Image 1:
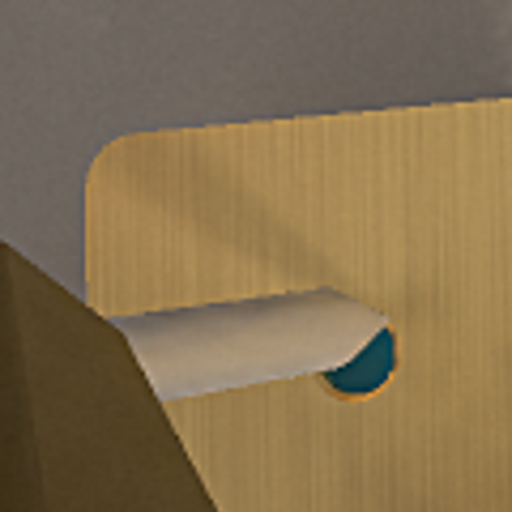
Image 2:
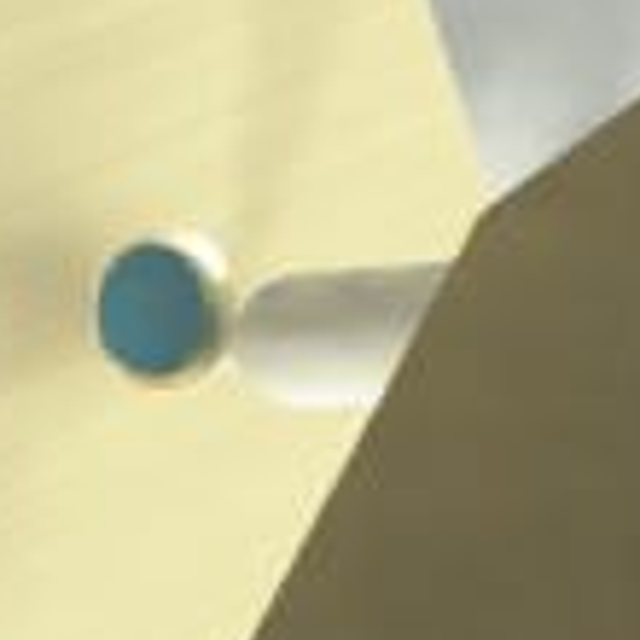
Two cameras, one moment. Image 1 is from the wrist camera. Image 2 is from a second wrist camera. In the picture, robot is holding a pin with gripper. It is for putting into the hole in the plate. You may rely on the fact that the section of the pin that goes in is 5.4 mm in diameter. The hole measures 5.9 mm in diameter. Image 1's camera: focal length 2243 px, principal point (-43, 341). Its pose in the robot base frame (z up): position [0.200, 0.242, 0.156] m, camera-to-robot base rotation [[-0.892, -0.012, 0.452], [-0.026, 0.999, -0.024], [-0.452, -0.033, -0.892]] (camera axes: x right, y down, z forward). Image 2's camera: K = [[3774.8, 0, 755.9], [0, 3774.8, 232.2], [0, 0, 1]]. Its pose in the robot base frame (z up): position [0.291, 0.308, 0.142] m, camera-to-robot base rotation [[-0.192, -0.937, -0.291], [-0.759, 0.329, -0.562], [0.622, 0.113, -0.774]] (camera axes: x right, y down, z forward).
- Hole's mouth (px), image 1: (353, 353)
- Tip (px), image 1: (384, 319)
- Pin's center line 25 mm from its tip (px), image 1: (189, 351)
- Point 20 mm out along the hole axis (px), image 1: (227, 345)
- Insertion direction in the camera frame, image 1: [0.54, 0.03, 0.84]
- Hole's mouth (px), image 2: (164, 309)
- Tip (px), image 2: (230, 342)
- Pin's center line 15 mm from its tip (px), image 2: (365, 336)
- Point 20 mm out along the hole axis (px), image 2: (411, 326)
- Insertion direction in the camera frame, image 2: [-0.60, -0.02, 0.80]
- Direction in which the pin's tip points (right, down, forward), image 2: [-0.47, 0.04, 0.88]
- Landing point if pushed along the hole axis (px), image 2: (228, 342)
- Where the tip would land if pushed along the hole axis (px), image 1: (385, 319)
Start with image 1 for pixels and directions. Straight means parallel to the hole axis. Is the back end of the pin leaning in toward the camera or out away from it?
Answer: away
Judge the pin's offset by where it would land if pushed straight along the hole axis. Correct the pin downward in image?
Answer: Yes
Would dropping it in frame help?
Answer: Yes
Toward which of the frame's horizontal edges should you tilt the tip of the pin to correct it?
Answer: Toward the bottom edge
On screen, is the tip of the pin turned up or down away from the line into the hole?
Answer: up
